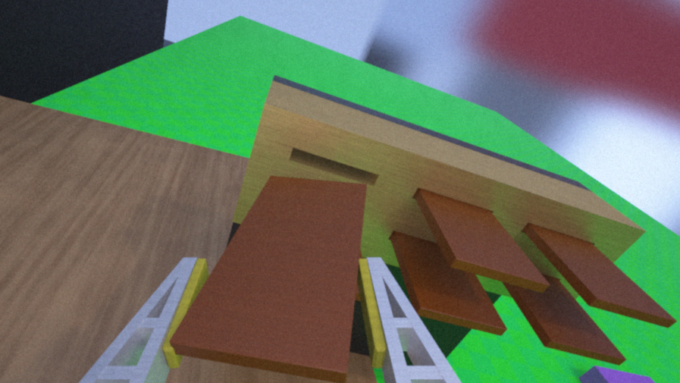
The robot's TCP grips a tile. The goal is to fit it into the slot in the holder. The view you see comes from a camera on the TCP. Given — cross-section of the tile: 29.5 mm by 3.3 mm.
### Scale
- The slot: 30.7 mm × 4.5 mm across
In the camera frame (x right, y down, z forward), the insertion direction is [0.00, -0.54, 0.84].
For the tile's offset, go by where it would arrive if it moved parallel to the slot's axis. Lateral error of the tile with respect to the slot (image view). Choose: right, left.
Left

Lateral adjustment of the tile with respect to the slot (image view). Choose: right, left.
Right

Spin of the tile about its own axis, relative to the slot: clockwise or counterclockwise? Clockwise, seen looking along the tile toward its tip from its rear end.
Counterclockwise

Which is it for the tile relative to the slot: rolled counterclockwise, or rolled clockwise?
Counterclockwise

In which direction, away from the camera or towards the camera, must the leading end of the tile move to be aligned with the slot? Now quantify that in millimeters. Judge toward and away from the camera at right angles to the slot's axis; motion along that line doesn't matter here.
1 mm away

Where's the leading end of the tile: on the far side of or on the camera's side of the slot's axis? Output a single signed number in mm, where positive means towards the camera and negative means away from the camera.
1

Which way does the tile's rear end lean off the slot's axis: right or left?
Left

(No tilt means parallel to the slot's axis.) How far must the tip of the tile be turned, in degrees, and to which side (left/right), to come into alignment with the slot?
10.8 degrees, left

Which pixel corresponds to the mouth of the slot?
x=334, y=167

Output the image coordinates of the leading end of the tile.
x=317, y=184

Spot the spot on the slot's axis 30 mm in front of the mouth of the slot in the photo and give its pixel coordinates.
x=342, y=216

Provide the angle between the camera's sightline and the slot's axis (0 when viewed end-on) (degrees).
25.6

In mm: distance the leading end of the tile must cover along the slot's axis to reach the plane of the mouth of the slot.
13 mm

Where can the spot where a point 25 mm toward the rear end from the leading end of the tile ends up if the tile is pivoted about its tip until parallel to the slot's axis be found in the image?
x=320, y=232

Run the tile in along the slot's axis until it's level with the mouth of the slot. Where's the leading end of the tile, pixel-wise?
x=316, y=166
